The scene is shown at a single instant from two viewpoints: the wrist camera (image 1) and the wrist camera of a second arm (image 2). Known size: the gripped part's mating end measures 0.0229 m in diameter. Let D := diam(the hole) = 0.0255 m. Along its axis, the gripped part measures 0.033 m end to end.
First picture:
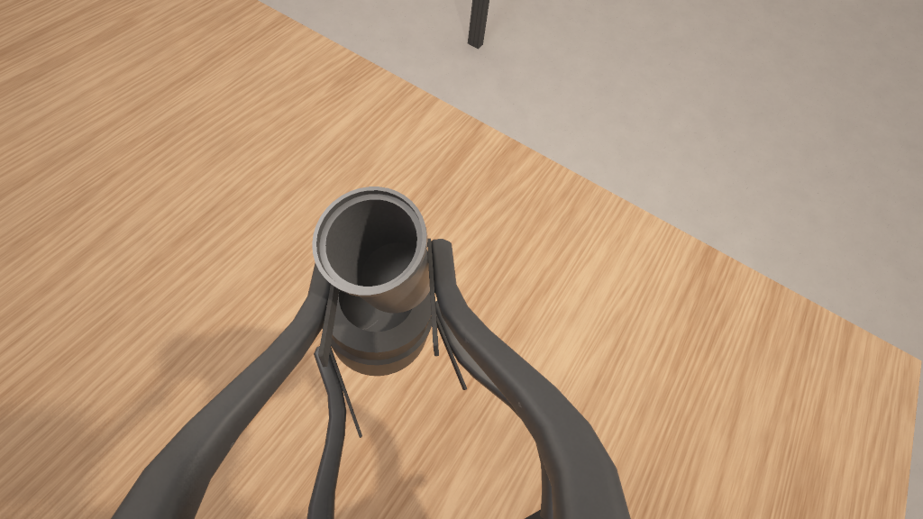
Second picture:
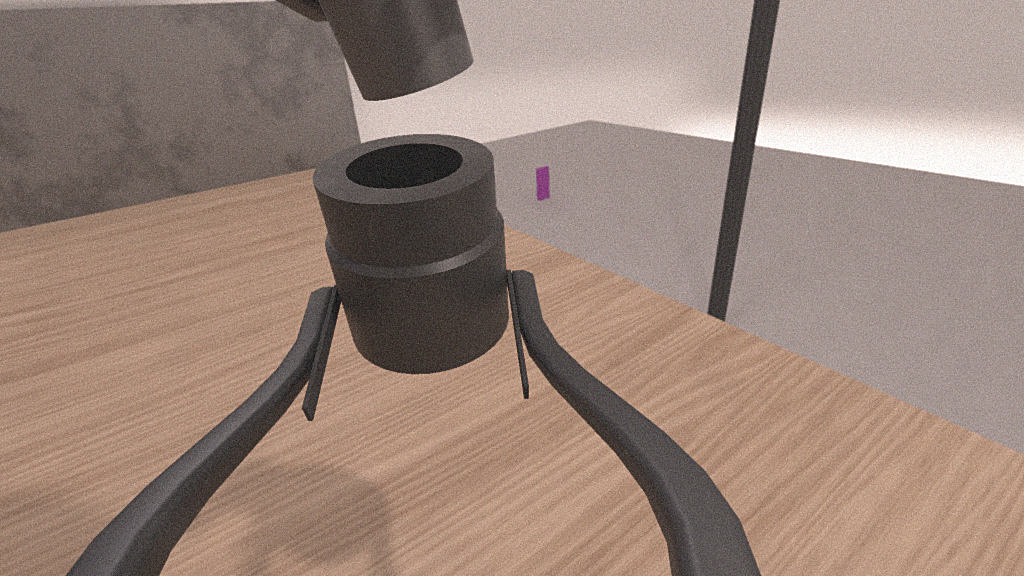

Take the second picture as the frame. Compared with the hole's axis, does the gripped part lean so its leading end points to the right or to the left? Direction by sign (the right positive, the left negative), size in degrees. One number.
13
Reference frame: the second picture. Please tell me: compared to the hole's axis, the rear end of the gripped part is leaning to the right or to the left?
left
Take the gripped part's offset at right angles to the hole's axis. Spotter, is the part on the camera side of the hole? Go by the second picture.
Yes
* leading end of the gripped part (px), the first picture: (396, 276)
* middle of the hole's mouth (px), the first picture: (377, 294)
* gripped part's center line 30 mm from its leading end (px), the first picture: (372, 243)
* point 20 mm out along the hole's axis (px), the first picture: (376, 274)
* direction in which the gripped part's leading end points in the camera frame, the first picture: [0.05, 0.30, 0.95]
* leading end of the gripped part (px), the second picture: (417, 77)
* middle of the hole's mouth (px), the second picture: (405, 163)
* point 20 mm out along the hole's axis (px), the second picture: (388, 66)
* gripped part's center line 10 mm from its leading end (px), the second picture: (398, 22)
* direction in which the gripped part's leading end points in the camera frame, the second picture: [0.26, 0.77, 0.58]
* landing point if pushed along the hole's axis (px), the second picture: (430, 165)
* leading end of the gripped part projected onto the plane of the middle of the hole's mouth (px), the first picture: (395, 294)
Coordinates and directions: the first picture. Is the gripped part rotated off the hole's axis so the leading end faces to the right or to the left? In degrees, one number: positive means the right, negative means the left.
12
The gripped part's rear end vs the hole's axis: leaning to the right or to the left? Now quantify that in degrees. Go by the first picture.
left, 12°
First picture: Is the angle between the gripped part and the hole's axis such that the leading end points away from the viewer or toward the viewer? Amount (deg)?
away, 4°
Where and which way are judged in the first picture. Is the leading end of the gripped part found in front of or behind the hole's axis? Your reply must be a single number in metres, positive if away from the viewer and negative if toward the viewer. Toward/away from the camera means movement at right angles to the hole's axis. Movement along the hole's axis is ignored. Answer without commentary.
0.000
